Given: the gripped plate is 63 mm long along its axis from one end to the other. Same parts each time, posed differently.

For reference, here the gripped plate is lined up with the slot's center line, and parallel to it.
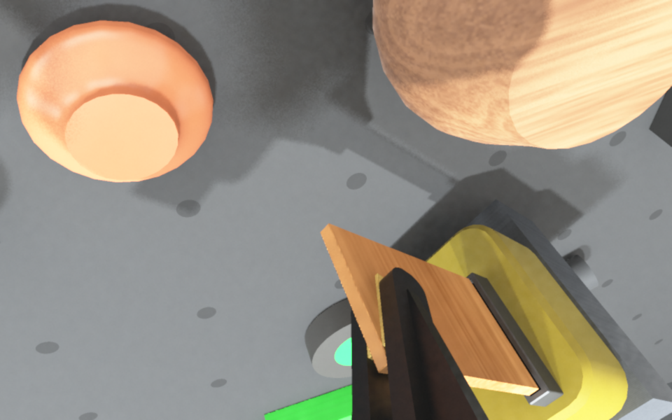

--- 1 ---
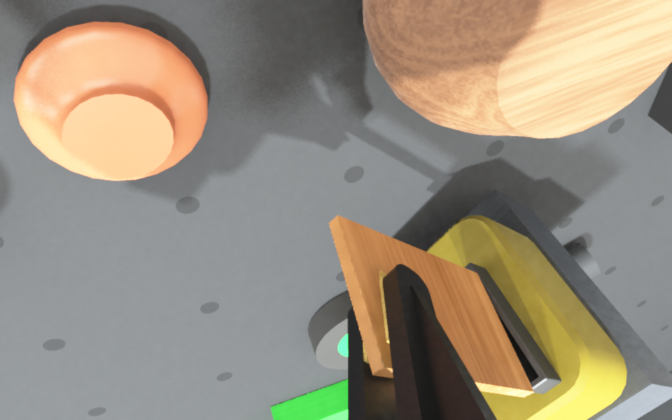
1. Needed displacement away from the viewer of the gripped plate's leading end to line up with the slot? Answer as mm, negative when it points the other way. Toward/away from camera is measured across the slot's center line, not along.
2
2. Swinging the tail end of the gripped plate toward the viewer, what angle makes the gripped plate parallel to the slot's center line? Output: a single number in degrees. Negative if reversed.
-1
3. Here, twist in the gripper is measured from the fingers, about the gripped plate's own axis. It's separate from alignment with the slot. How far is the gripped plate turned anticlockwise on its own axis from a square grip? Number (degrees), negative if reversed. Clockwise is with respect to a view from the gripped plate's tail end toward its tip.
-7
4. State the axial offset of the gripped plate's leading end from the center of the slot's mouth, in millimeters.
1

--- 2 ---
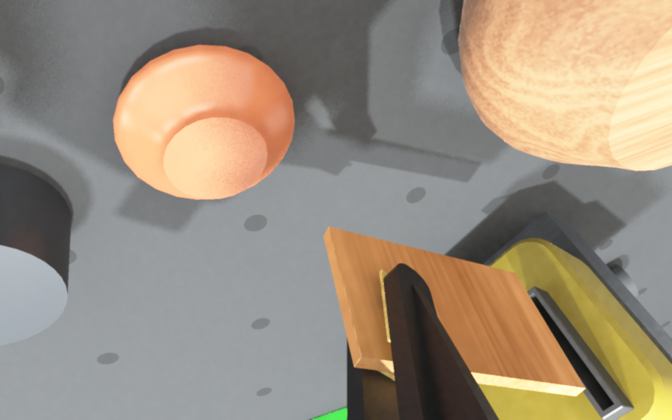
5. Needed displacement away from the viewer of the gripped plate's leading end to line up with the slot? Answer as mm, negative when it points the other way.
2
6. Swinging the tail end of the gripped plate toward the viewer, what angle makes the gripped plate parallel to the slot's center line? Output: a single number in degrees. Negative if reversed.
17
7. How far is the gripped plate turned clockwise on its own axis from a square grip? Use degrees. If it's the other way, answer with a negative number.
1
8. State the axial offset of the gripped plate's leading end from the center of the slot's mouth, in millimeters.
21

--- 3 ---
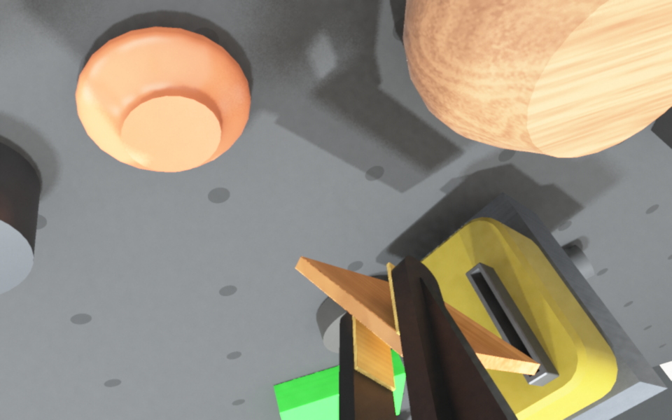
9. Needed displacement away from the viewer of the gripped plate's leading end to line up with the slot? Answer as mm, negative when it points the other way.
2
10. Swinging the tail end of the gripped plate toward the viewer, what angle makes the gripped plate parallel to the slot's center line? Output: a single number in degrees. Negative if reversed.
-2
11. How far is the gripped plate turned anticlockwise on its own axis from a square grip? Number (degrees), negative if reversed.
24
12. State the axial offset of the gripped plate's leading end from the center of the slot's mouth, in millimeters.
14

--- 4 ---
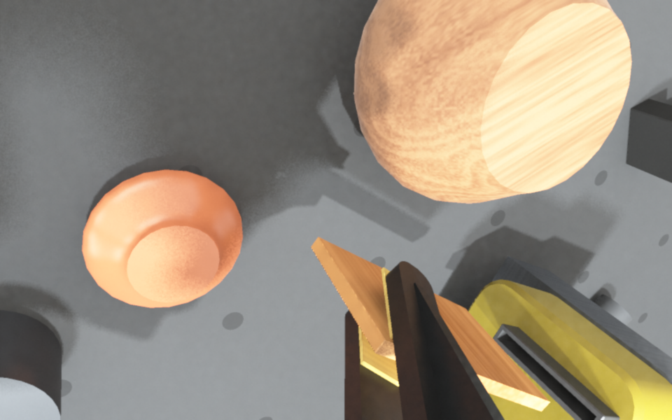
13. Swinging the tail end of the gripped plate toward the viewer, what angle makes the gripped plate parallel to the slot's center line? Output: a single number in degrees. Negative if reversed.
-3
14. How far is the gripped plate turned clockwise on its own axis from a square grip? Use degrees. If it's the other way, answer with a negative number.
-13
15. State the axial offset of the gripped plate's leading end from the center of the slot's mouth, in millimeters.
22
